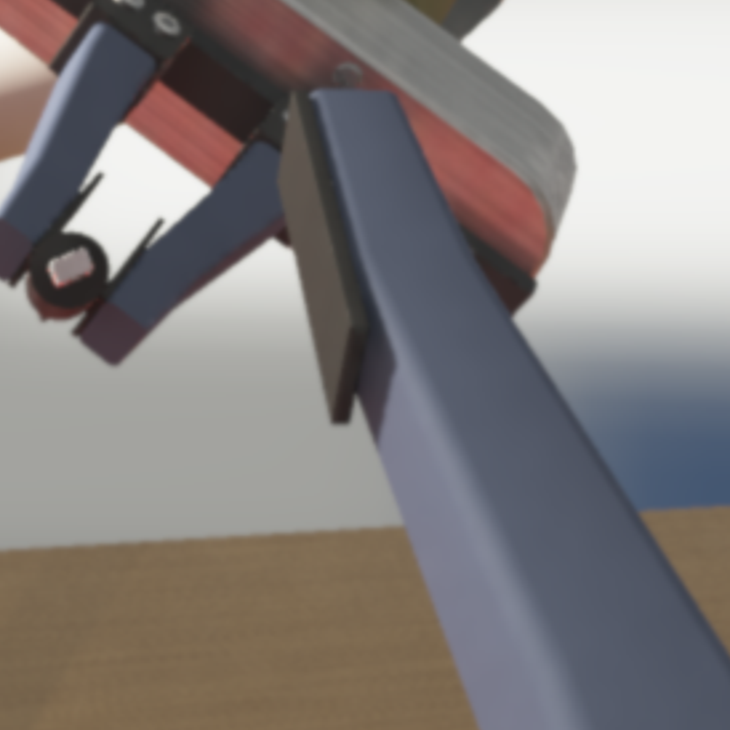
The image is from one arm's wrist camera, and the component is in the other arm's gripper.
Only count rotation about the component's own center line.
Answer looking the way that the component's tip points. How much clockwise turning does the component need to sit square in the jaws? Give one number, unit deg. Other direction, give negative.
29
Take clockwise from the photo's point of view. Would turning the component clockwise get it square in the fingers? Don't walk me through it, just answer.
No
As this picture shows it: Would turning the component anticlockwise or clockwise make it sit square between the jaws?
Anticlockwise
